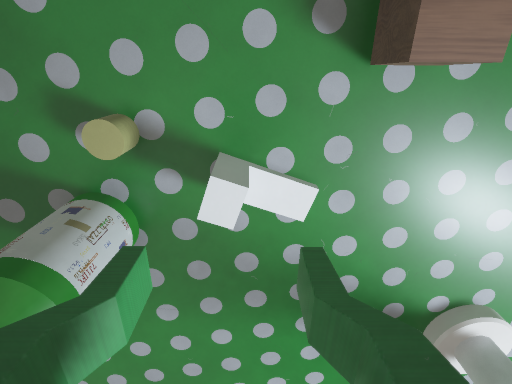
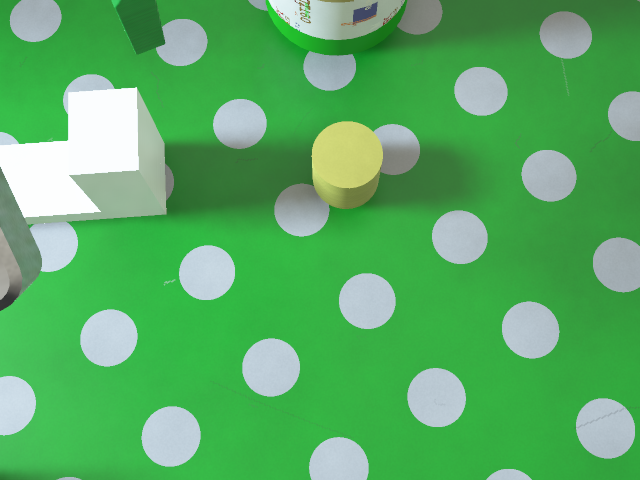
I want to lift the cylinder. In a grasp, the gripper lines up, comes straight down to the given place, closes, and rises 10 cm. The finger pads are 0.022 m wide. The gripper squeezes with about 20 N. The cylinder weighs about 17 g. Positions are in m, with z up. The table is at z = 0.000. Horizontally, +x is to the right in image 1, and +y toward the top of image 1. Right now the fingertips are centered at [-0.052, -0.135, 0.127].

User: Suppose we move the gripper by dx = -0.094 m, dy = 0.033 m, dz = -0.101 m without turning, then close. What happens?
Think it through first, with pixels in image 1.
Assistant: Open fingertips: [57, 138] and [146, 139]
Their height above the table: 0.026 m
Way in: clear.
The fingers overlap it by 0.003 m from their tips.
Width at the pads: 0.028 m
Once gripped, the pads press on it head-on.
Weight: about 17 g
Center of mass: [112, 136], 0.000 m horizontally from the middle of where it's gripped
The pads can hold that.
Answer: It's held firmly, and lifts cleanly.
